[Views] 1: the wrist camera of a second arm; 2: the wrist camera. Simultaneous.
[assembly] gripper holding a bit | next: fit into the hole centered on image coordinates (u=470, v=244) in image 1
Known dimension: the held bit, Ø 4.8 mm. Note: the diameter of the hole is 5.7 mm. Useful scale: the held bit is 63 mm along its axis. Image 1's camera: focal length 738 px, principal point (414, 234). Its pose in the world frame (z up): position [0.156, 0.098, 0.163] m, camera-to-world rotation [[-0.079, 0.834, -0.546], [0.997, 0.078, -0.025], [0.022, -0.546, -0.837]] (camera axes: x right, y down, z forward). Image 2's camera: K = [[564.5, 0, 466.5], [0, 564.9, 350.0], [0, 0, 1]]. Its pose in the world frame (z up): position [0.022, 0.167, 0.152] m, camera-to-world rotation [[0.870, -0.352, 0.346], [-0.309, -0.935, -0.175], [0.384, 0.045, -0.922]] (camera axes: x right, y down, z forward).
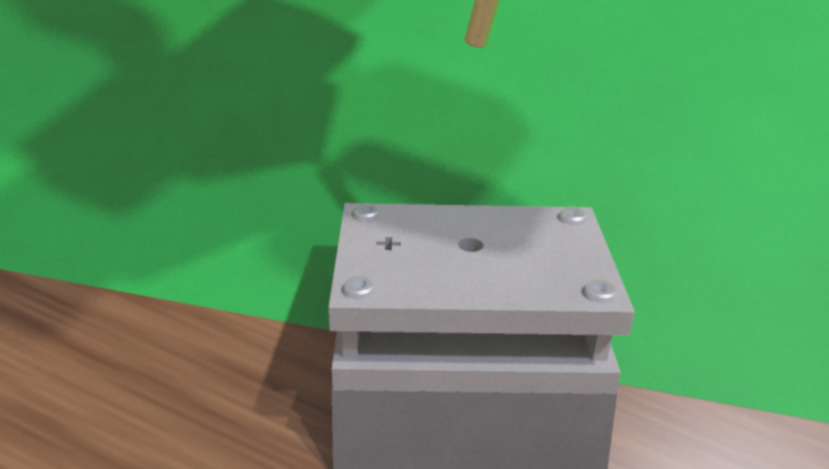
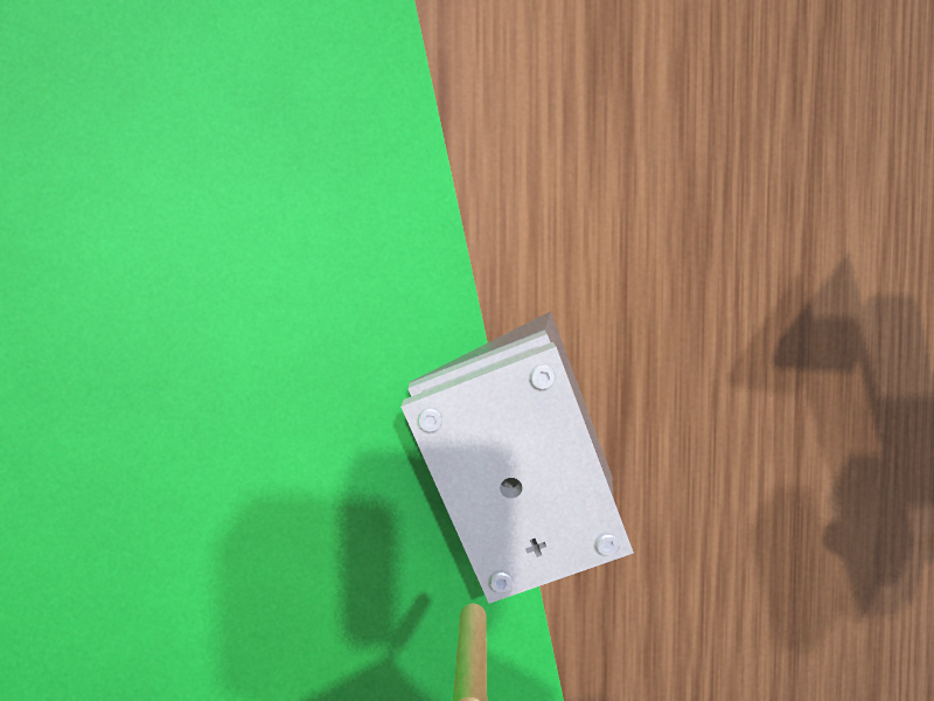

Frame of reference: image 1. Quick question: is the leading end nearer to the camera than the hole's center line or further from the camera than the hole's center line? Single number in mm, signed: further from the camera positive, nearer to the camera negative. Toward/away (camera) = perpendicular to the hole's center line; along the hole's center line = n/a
10.8

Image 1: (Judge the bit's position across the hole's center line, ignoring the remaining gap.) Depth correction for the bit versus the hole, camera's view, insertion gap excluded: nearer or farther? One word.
nearer
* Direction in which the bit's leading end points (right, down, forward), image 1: [-0.22, 0.80, 0.56]
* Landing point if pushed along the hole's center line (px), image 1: (463, 219)
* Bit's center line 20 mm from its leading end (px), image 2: (470, 680)
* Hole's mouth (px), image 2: (511, 488)
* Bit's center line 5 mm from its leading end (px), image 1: (481, 20)

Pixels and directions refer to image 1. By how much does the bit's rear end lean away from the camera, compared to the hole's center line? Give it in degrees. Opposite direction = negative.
-2.0
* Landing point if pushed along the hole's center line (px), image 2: (472, 506)

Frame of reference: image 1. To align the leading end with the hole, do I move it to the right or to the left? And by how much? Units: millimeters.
Right, 2.1 mm

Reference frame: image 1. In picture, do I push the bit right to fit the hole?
Yes
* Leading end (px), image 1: (474, 44)
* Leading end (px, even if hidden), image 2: (473, 615)
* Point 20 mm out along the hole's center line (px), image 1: (476, 162)

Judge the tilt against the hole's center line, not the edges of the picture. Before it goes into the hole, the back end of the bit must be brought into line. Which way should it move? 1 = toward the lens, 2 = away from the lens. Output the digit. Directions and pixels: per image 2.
2

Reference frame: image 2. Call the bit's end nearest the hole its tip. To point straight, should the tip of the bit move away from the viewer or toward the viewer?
toward
